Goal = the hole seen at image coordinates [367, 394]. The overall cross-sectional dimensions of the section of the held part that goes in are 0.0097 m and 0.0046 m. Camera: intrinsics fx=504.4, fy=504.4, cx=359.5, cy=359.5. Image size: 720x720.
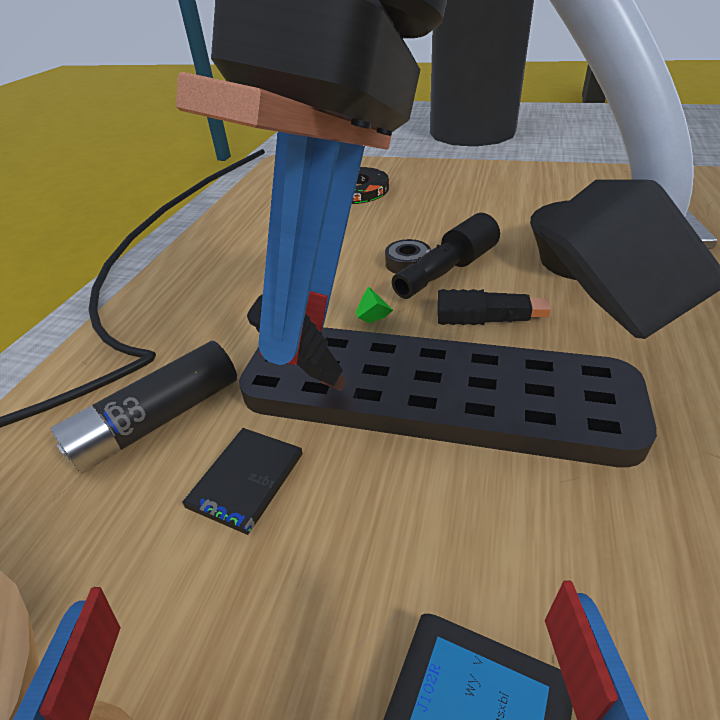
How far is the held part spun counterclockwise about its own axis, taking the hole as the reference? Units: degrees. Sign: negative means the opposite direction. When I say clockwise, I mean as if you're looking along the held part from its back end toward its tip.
-21
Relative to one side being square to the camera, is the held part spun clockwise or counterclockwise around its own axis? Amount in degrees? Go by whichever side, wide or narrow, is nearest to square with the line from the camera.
Counterclockwise, 22°
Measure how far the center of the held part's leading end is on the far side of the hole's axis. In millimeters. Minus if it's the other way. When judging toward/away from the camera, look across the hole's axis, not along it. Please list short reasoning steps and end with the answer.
Tip at (334, 382), hole at (367, 394)
Gap along the axis ≈ 3.7 mm
Pushed straight in, it lands at (335, 389)
Its miss has a component of 8.4 px to the far side
Scale that way ≈ 1.72 px/mm
Offset = 8.4 / 1.72 = 4.9 mm
=> 4.9
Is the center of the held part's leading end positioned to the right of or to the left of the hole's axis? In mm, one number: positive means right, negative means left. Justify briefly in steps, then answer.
Tip at (334, 382), hole at (367, 394)
Gap along the axis ≈ 3.7 mm
Pushed straight in, it lands at (335, 389)
Its miss has a component of 31.3 px left
Scale that way ≈ 2.46 px/mm
Offset = 31.3 / 2.46 = 12.7 mm
=> -12.7
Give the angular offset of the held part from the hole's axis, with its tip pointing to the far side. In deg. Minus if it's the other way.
18
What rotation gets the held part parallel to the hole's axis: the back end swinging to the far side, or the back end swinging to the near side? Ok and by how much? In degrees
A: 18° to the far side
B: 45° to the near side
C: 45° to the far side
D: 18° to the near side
A
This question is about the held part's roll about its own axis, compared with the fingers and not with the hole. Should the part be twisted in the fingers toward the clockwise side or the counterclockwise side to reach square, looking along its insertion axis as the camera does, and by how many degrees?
the counterclockwise side, 31 degrees
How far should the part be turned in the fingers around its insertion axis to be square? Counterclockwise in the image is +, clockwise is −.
31°
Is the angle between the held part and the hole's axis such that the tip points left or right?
Right
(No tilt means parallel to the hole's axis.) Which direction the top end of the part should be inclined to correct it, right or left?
It should be inclined to the right.
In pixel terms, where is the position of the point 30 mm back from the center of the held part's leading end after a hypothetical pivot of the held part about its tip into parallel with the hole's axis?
(327, 323)
